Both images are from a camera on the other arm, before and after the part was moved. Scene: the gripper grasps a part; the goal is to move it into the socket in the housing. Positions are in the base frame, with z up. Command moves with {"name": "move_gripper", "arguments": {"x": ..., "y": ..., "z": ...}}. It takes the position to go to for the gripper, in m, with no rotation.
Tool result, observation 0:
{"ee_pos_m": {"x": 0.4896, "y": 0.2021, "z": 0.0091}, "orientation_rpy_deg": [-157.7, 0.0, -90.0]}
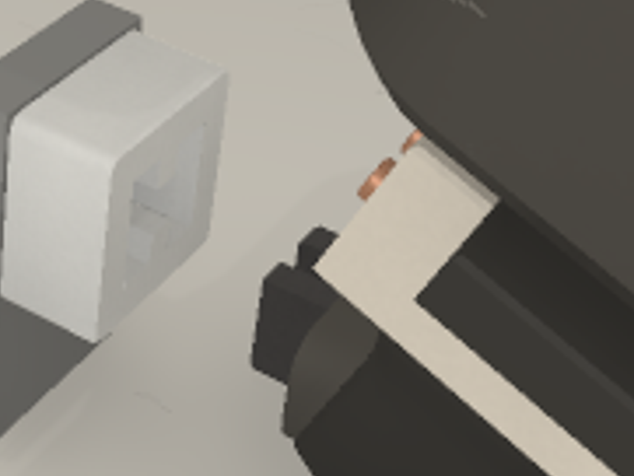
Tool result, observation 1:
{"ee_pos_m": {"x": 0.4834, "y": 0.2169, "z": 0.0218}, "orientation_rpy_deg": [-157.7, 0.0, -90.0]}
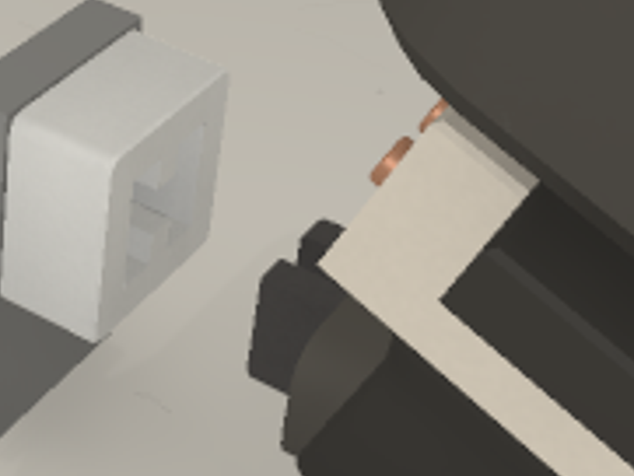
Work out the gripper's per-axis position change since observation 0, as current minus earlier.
{"x": -0.0062, "y": 0.0148, "z": 0.0127}
